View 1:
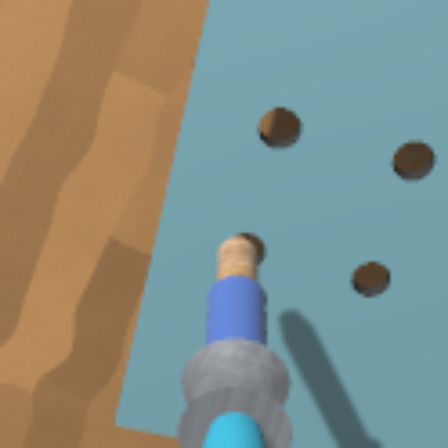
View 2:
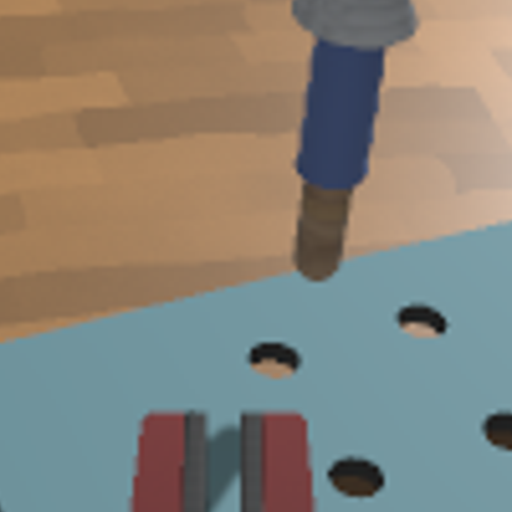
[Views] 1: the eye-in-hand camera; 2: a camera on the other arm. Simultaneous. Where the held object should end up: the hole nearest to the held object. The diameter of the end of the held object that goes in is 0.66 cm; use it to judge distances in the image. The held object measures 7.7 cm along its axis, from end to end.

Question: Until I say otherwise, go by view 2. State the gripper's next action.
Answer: Move the held object 3.7 mm left and 5.8 mm closer to the camera. Then guide it straight in.
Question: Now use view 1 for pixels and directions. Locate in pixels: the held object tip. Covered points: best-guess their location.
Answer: (237, 249)
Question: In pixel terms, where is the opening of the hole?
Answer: (245, 251)
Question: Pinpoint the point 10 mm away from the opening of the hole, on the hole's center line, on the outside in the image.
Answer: (245, 278)
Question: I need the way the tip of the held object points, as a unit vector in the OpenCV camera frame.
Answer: [0.00, -0.64, 0.77]
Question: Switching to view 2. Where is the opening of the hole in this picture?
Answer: (274, 359)
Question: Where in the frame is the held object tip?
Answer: (315, 271)
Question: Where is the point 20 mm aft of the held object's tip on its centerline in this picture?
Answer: (333, 151)
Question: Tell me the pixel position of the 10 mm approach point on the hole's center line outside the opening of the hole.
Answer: (282, 304)
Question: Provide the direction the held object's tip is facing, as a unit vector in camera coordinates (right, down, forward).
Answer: [-0.09, 0.71, 0.70]
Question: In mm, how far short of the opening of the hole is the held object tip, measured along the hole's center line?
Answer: 11.9 mm
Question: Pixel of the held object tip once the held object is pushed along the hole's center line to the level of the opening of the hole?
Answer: (304, 336)
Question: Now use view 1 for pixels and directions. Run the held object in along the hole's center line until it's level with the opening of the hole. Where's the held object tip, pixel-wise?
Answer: (238, 217)
